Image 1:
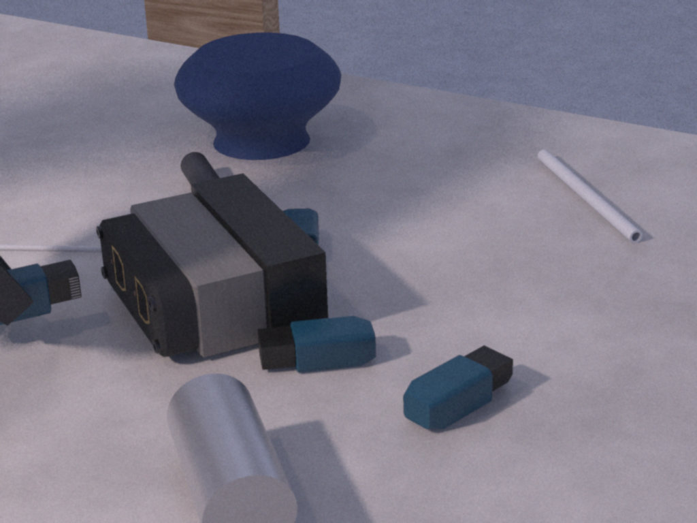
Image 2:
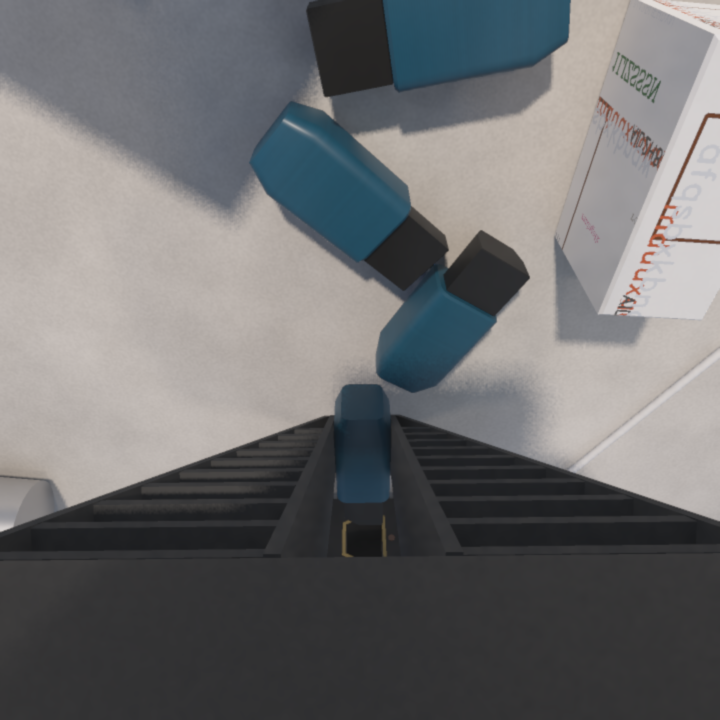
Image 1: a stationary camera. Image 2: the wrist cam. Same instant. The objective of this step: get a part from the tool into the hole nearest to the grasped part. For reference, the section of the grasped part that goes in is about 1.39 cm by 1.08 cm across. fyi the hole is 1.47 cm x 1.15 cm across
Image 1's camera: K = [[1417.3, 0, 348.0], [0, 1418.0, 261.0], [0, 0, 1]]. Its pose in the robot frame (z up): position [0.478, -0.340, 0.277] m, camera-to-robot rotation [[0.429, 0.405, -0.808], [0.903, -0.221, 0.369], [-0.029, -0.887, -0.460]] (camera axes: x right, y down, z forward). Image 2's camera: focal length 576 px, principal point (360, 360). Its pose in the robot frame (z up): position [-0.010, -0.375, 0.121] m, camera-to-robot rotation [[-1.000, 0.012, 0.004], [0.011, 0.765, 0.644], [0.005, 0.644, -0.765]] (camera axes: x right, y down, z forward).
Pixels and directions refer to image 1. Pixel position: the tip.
(76, 280)

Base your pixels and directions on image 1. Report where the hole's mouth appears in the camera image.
(119, 270)

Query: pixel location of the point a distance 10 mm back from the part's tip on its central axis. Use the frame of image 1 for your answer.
(51, 286)

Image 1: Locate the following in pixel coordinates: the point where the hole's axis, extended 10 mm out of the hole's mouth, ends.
(94, 276)

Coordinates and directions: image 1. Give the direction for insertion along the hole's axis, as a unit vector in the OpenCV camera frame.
[0.90, -0.22, 0.37]

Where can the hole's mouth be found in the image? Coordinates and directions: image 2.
(364, 538)

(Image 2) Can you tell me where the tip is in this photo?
(363, 505)

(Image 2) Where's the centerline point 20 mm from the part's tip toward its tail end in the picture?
(362, 460)

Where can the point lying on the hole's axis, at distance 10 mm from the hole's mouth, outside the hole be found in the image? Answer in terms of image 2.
(363, 519)

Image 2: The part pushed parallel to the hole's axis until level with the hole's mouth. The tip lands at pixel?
(363, 538)

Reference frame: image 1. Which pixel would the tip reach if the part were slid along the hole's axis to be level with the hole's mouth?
(119, 270)
